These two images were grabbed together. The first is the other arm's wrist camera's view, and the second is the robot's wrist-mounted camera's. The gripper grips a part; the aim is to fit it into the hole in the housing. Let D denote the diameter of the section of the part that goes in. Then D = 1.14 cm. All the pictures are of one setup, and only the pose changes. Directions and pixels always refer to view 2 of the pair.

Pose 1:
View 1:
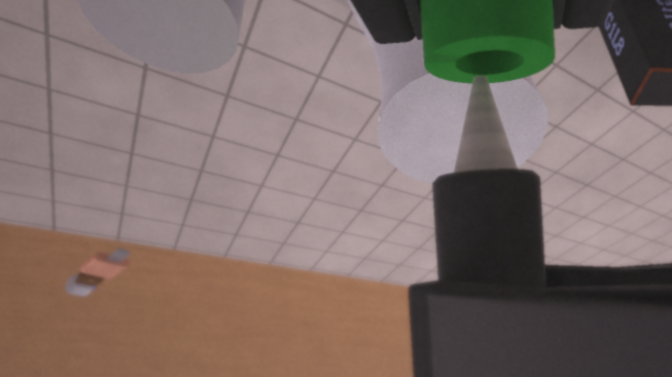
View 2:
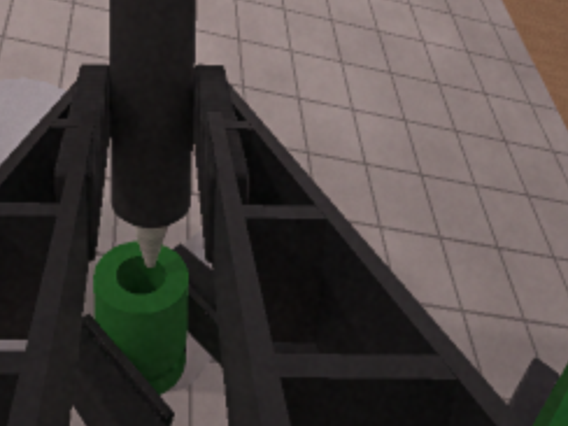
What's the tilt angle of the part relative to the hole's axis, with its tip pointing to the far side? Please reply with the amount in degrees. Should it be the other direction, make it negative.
0

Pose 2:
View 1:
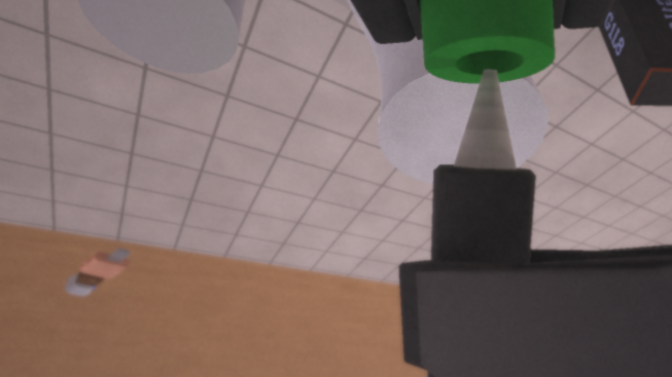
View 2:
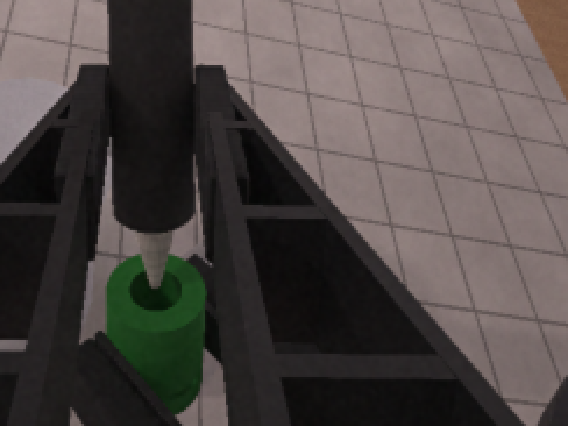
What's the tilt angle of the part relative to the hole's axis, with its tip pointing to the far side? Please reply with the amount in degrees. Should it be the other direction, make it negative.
-11

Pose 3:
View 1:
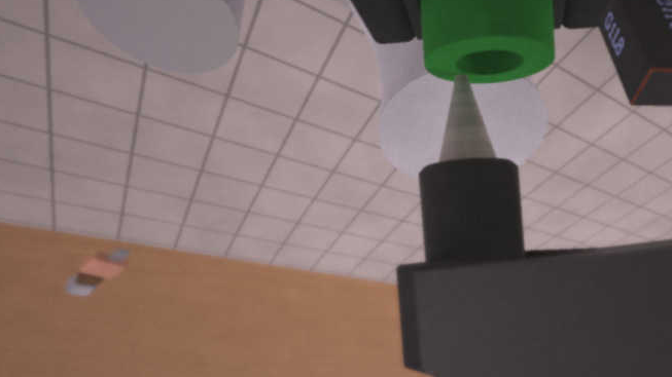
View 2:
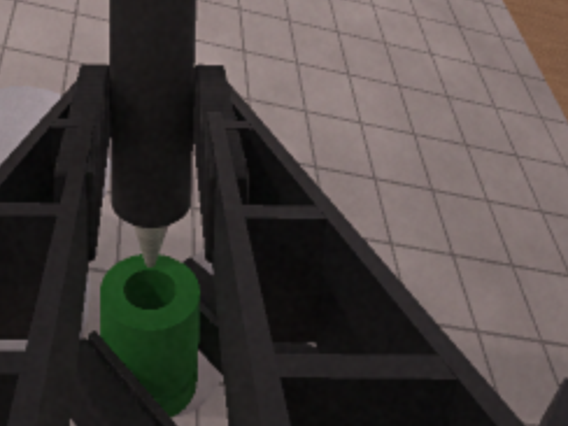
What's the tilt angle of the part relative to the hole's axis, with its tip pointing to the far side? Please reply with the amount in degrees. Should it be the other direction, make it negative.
2

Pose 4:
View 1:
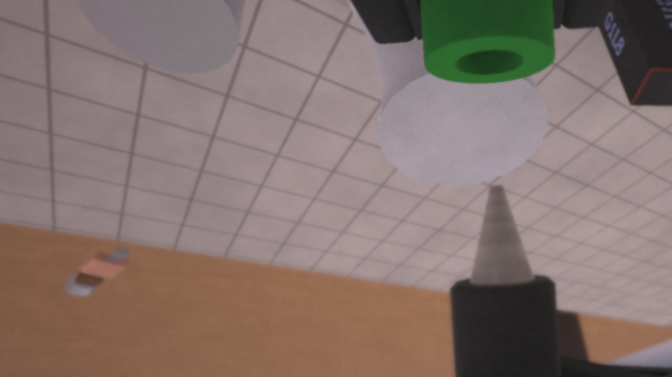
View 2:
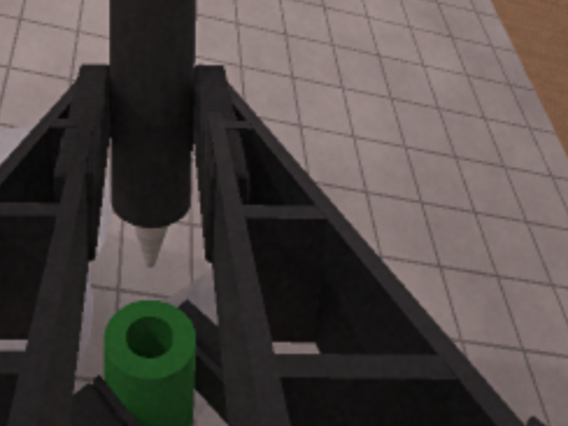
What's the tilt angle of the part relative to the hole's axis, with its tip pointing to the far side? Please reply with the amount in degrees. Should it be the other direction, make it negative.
0

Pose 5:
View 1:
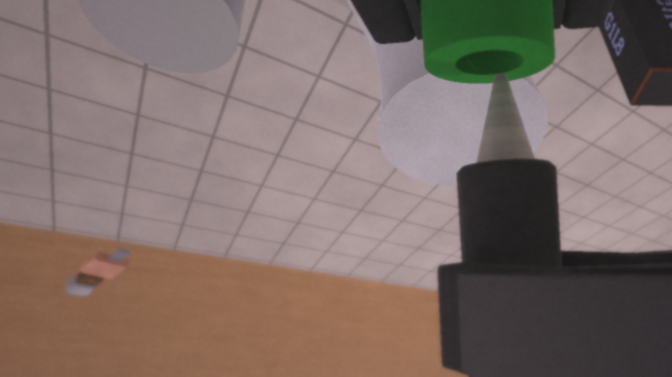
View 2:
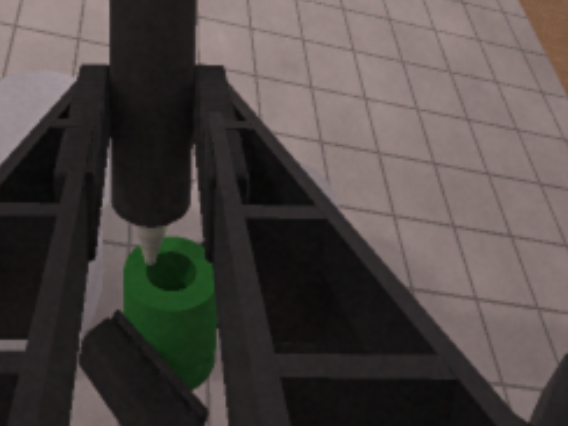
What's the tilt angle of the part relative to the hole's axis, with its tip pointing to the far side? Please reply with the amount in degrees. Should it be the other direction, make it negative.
0

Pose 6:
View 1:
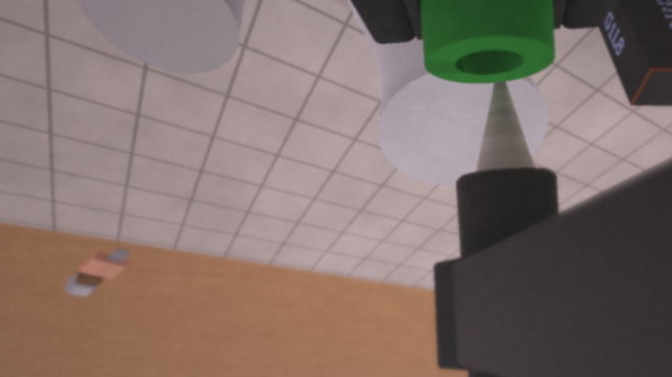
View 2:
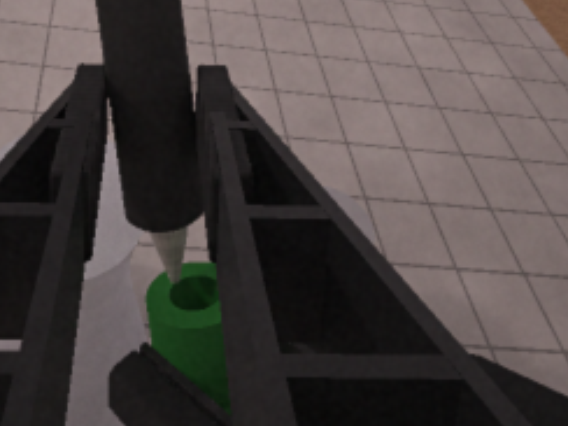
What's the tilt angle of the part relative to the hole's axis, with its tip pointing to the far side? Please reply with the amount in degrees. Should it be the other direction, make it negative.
0
